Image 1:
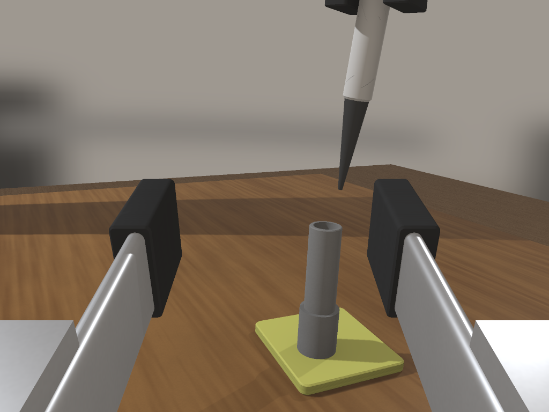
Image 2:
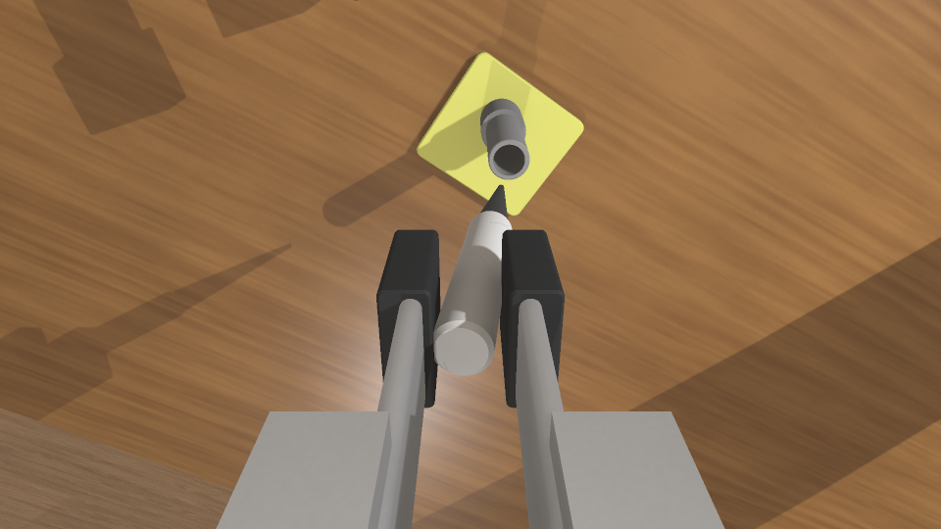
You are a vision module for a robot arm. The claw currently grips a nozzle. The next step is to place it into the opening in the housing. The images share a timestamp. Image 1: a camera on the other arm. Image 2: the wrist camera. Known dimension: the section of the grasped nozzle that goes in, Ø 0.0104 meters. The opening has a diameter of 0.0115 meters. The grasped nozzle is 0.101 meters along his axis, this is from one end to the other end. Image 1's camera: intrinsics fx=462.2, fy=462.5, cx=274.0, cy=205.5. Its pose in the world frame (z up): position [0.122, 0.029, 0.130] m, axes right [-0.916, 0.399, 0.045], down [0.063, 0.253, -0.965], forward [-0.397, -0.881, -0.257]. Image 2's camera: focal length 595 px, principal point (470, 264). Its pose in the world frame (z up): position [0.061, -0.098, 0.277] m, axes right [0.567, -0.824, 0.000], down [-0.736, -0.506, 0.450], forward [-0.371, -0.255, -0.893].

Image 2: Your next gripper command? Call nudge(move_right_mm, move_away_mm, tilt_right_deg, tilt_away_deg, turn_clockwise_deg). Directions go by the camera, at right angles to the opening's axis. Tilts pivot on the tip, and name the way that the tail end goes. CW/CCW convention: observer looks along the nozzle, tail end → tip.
nudge(4.3, -3.6, 6, 3, 0)
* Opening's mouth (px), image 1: (325, 225)
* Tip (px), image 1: (340, 189)
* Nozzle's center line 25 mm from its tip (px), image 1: (350, 134)
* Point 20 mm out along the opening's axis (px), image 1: (329, 182)
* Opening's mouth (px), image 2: (509, 160)
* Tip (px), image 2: (501, 187)
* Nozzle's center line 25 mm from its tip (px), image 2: (495, 212)
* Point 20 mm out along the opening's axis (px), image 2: (512, 178)
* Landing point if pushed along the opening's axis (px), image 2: (498, 171)
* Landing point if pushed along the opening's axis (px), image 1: (337, 225)
